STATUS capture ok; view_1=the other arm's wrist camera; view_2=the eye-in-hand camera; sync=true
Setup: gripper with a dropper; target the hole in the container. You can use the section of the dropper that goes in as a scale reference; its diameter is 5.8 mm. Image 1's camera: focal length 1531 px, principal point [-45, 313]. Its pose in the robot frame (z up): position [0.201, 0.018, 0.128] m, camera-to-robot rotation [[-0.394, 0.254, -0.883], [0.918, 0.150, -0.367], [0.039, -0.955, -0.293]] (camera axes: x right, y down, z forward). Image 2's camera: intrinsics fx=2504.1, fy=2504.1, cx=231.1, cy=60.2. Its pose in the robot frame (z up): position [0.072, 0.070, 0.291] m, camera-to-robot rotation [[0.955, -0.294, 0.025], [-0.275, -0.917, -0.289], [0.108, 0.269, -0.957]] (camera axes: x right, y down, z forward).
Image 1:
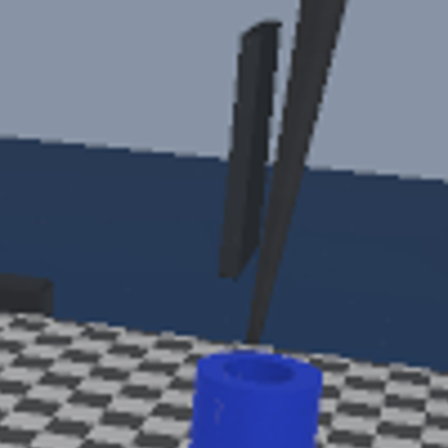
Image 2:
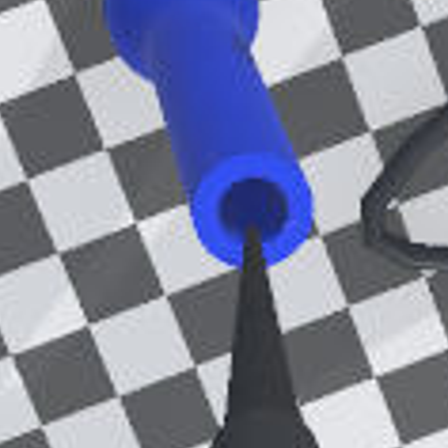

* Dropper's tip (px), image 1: [251, 345]
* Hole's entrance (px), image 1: [259, 370]
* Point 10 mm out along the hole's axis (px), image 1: [270, 258]
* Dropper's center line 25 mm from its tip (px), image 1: [312, 56]
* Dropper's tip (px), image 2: [252, 231]
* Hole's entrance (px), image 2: [253, 211]
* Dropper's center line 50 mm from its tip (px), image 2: [263, 437]
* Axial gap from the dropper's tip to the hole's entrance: 2 mm
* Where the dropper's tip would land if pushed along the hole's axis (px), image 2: [249, 223]
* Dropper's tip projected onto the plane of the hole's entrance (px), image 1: [249, 366]

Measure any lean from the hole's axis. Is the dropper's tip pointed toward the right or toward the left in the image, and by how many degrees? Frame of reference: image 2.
Toward the right, 4.4°

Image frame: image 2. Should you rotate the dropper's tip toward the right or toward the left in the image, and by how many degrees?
Toward the left, 4.4°

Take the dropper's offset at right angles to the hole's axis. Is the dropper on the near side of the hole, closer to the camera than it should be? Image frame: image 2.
No

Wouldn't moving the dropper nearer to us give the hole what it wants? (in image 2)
Yes

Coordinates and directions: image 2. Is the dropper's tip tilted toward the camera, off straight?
No.

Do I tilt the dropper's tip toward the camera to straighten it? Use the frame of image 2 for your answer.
Yes.

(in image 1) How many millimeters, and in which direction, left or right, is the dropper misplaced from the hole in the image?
1 mm, left

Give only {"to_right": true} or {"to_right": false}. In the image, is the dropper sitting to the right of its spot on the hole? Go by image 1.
{"to_right": false}
